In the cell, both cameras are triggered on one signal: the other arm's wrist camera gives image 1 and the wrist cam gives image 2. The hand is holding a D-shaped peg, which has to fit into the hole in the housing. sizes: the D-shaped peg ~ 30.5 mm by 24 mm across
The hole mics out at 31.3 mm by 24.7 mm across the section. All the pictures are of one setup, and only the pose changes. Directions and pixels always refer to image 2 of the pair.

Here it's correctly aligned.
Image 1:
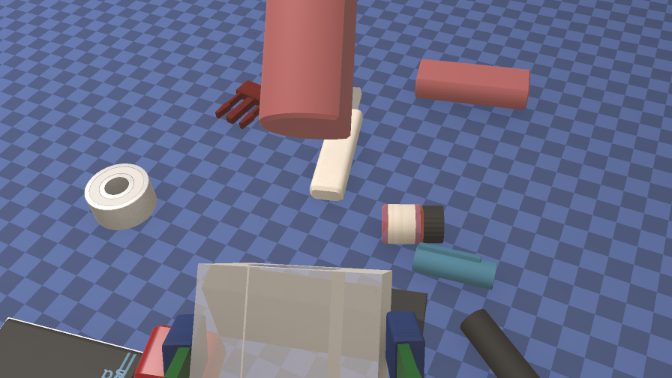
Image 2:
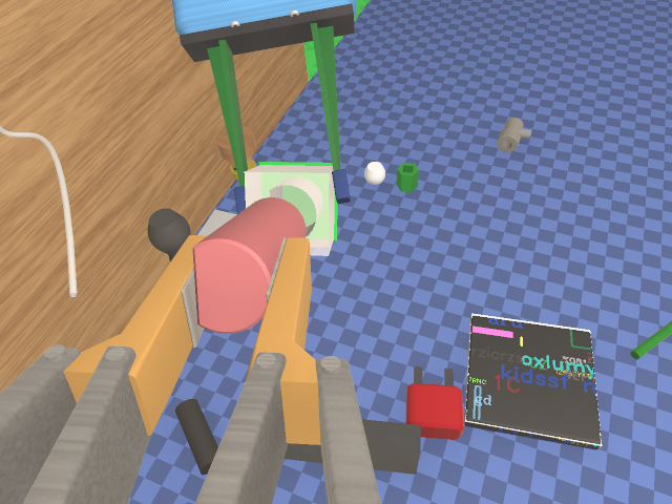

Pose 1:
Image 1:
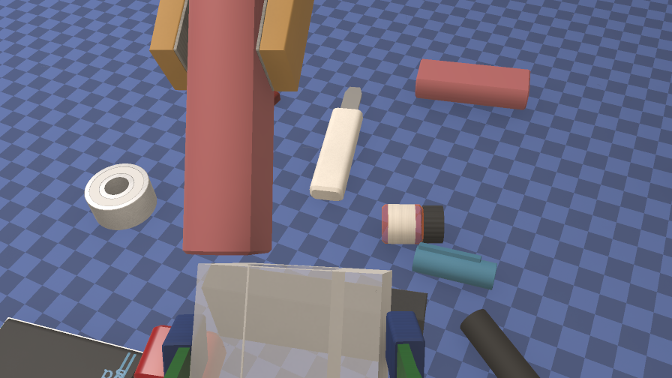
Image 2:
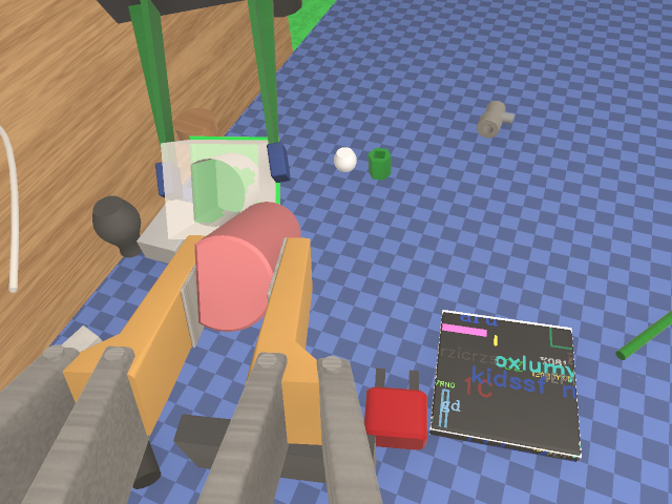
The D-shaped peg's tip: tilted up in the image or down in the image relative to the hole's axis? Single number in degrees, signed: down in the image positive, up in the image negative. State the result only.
2
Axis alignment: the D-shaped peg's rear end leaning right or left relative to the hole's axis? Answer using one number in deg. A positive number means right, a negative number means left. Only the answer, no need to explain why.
2
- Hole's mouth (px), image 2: [211, 193]
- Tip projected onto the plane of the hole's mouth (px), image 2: [269, 233]
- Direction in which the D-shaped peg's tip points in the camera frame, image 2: [0.03, -0.22, 0.97]
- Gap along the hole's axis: 2.5 mm

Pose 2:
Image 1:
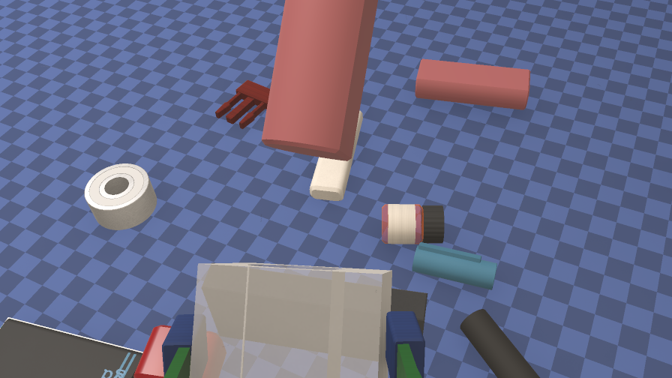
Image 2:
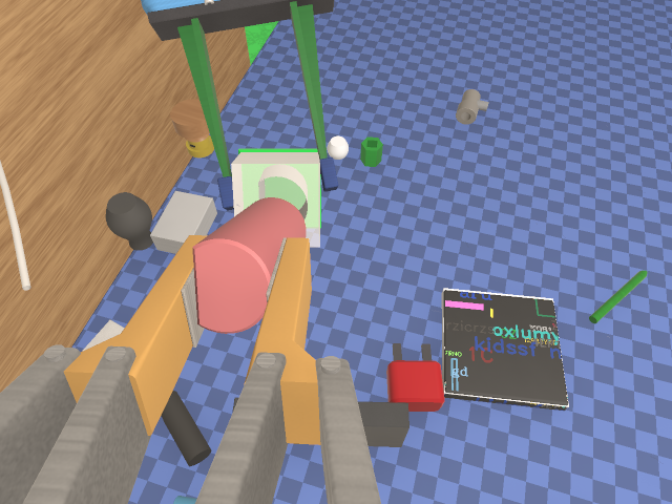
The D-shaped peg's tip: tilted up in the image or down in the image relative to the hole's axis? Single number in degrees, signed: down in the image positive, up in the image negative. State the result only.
4
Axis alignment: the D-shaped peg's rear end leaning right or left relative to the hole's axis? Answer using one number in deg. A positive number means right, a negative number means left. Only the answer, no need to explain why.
-7
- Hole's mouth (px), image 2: [277, 206]
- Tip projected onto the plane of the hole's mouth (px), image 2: [277, 212]
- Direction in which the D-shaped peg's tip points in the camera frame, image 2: [0.07, -0.26, 0.96]
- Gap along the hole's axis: 31.7 mm

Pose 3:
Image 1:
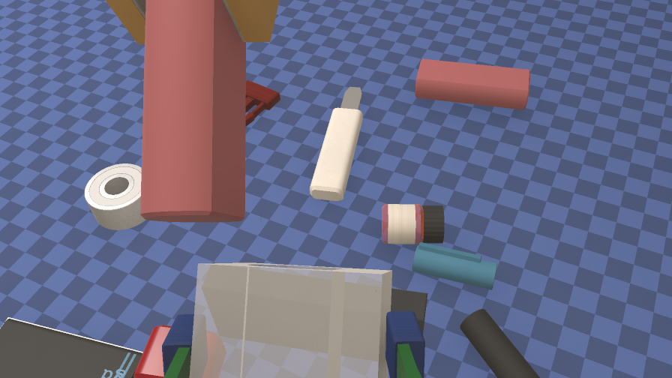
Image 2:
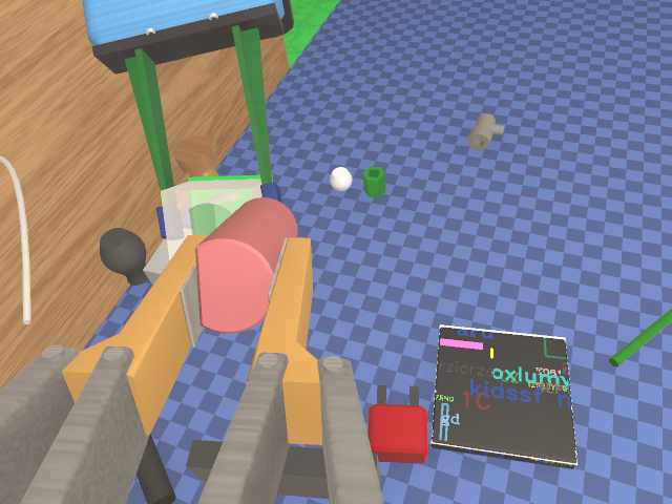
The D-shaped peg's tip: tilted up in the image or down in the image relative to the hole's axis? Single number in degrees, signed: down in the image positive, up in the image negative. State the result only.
0
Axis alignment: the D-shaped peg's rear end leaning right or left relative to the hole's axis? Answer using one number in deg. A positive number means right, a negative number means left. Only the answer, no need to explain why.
4
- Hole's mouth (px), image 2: [210, 235]
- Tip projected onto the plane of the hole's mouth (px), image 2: [269, 225]
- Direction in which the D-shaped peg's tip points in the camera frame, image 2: [0.01, -0.26, 0.97]
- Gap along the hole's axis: 11.5 mm

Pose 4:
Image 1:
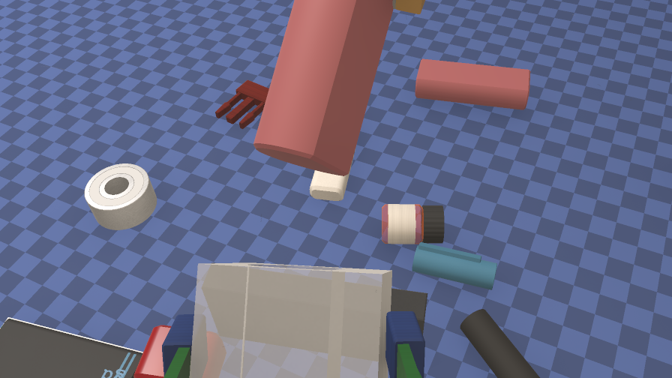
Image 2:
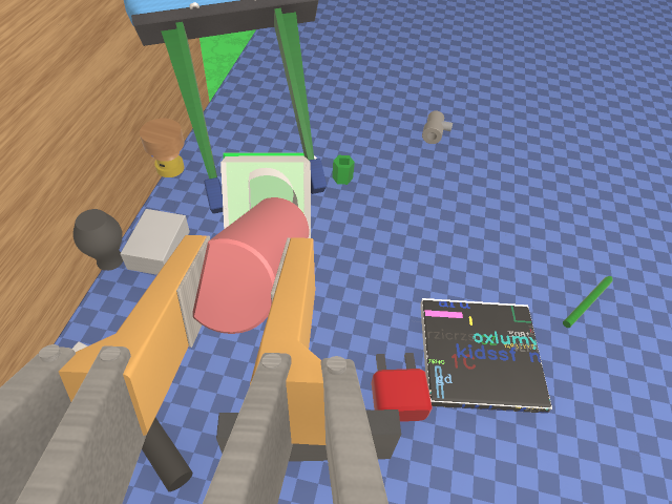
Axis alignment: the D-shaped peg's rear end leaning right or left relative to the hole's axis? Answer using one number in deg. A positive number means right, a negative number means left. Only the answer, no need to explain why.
-12
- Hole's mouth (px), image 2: [267, 206]
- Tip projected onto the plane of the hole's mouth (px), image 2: [274, 217]
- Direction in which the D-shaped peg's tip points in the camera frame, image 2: [0.07, -0.26, 0.96]
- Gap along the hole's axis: 29.5 mm

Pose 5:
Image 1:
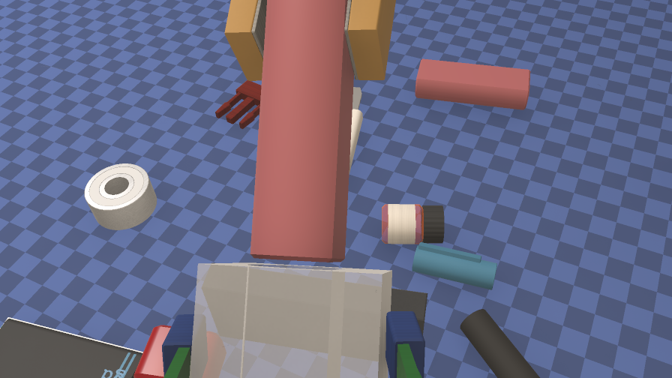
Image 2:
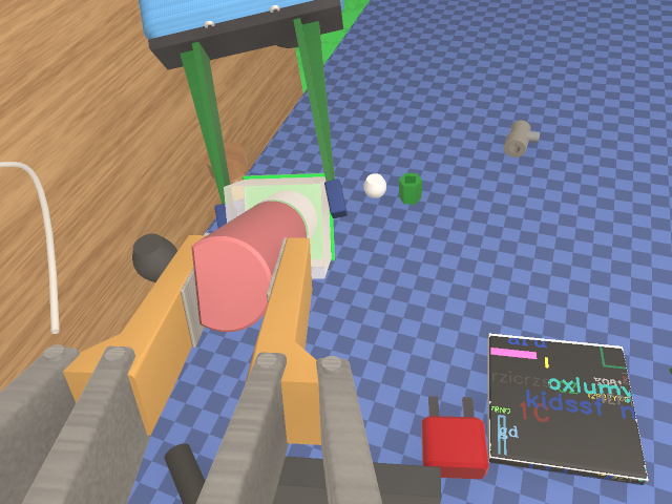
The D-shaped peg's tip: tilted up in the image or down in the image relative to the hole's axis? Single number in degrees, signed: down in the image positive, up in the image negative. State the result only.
0
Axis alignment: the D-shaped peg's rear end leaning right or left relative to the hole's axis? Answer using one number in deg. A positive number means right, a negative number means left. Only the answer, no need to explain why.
0
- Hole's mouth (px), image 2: [274, 233]
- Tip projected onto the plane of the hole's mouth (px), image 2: [274, 233]
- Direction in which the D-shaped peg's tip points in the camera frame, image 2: [0.07, -0.23, 0.97]
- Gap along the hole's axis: 1.8 mm
